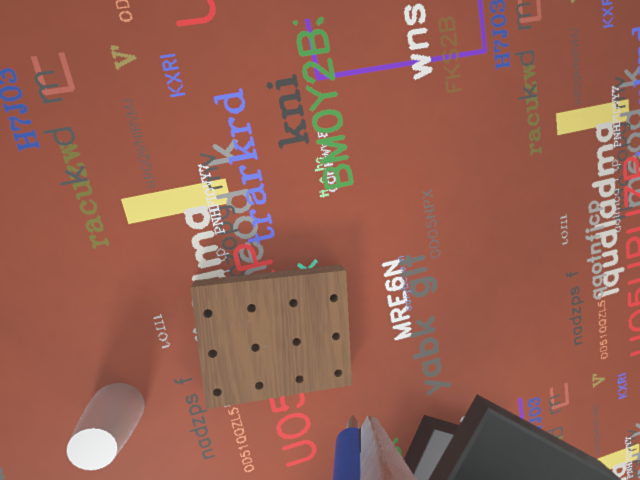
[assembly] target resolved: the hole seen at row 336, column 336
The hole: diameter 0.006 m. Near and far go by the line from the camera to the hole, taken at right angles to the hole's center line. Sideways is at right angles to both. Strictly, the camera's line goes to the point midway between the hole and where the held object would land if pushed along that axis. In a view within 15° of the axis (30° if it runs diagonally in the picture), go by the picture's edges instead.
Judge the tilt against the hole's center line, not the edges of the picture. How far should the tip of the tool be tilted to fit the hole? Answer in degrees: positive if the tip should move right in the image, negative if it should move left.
-11°
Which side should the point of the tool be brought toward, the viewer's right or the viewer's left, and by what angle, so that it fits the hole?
The viewer's left, 11°
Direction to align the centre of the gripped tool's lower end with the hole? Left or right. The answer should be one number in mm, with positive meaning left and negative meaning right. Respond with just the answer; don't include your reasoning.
-11.2
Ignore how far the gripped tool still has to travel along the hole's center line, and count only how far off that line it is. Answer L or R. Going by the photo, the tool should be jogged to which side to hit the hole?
R
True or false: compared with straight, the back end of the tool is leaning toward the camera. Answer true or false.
true
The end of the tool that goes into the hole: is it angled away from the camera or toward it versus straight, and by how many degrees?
Away from the camera, 14°
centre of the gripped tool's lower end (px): (353, 415)
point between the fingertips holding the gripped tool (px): (355, 449)
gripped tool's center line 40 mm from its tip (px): (353, 470)
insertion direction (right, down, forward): [-0.18, -0.15, 0.97]
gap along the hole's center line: 80.6 mm
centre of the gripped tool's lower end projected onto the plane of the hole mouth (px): (321, 343)
